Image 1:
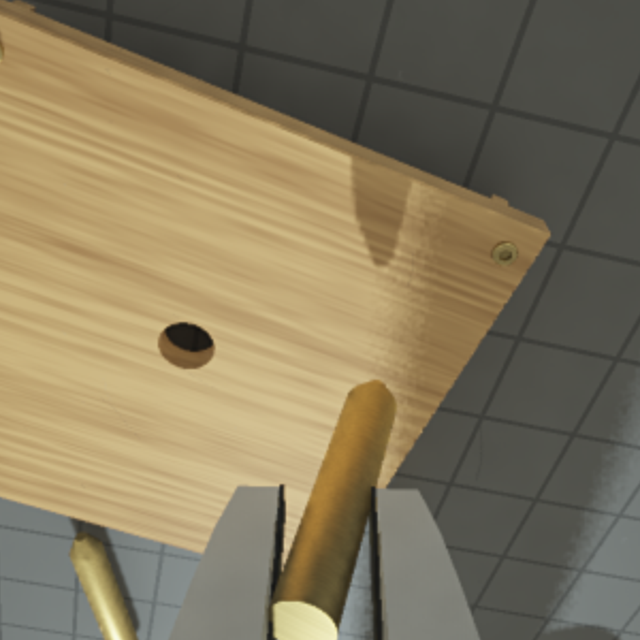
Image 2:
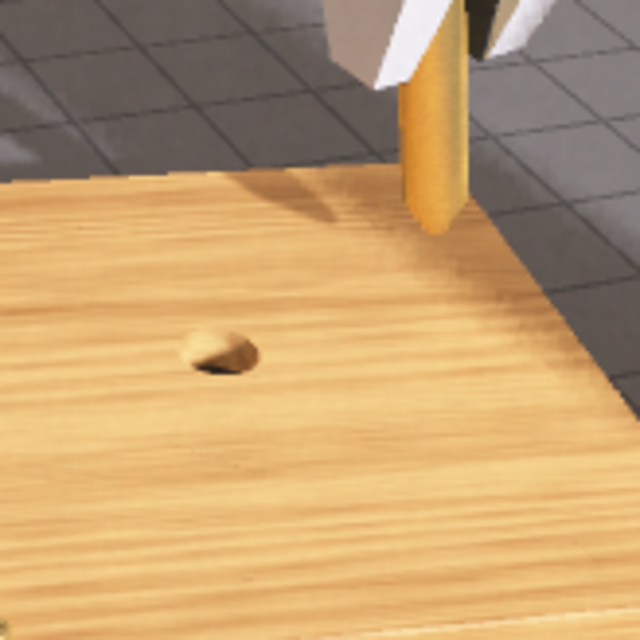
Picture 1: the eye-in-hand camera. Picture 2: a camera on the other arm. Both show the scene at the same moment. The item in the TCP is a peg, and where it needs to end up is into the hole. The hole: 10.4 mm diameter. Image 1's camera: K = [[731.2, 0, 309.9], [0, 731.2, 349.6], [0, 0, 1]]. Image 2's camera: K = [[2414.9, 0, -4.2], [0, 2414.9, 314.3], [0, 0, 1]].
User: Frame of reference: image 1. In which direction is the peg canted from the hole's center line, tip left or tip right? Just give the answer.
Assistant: right

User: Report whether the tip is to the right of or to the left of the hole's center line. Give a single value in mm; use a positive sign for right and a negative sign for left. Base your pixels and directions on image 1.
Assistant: 34

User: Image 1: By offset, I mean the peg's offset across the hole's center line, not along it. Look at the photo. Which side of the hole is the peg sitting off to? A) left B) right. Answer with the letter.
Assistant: B
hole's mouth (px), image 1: (186, 346)
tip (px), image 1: (376, 387)
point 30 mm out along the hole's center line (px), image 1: (151, 462)
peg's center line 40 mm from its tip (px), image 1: (320, 564)
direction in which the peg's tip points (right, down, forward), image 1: [0.25, -0.51, 0.82]
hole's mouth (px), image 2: (218, 351)
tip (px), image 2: (436, 227)
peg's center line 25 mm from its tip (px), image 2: (431, 65)
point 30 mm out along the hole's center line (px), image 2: (250, 144)
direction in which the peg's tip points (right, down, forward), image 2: [0.14, 0.78, 0.61]
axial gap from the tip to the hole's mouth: 9 mm
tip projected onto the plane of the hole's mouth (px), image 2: (424, 287)
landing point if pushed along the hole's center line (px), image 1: (374, 355)

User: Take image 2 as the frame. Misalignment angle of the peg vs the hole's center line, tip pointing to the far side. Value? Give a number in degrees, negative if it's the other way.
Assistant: 7

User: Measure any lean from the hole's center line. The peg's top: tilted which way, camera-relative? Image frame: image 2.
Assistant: Toward the camera.
